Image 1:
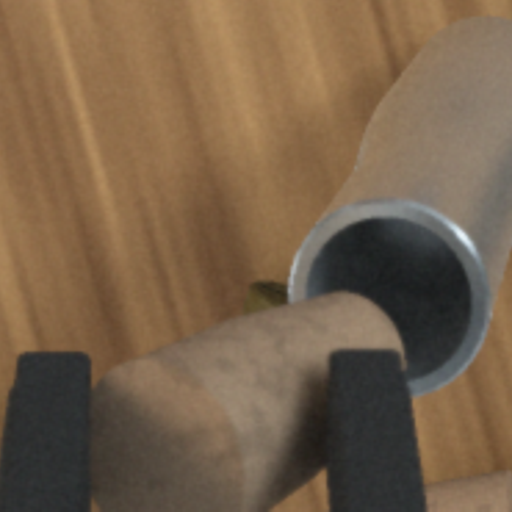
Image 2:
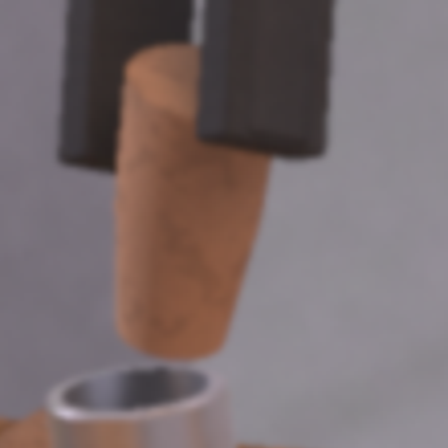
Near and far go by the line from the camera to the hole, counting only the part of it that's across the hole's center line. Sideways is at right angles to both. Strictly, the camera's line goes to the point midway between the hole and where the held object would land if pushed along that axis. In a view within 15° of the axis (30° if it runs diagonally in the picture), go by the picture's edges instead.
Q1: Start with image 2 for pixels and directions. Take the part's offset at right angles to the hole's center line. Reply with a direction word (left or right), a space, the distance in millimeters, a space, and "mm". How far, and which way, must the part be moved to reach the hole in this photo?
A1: left 4.3 mm

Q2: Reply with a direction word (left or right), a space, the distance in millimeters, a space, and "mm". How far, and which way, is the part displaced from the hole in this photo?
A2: right 4.3 mm

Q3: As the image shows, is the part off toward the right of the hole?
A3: Yes

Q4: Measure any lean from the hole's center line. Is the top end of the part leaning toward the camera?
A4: Yes

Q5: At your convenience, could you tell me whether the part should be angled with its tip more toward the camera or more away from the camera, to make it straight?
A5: Toward

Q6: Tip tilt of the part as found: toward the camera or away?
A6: As found, the tip is tilted 17° away from the camera.

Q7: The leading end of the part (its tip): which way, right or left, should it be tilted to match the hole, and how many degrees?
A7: Right, 13°
